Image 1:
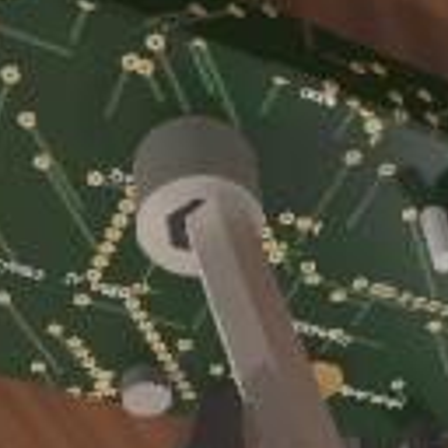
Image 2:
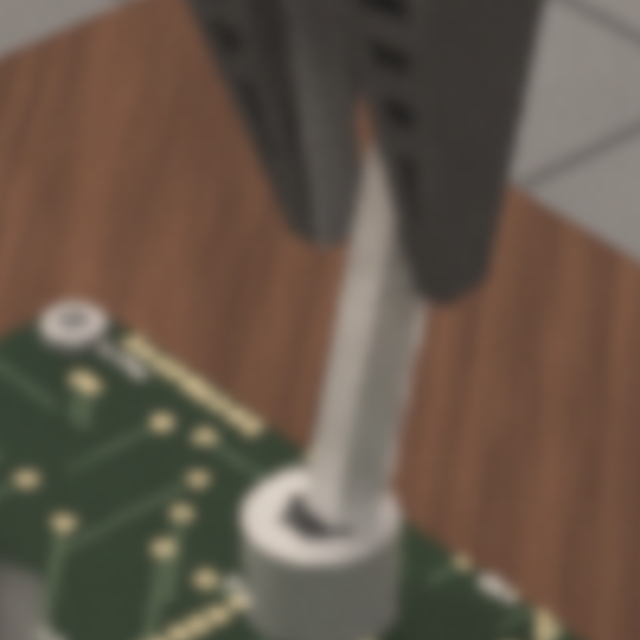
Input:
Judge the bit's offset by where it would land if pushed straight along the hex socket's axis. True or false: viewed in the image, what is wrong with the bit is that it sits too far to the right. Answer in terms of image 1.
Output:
True

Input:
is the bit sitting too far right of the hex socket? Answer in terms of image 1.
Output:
yes

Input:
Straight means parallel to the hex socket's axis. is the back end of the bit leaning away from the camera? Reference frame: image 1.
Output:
no

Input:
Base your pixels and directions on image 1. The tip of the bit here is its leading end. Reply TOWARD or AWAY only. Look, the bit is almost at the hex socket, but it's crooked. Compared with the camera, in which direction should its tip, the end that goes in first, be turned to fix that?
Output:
TOWARD

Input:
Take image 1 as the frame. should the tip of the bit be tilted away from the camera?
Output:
no

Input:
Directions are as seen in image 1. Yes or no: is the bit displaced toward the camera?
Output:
Yes

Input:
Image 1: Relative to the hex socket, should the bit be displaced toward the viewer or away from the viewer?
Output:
Away from the viewer

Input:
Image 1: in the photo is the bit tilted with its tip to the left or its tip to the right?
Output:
left
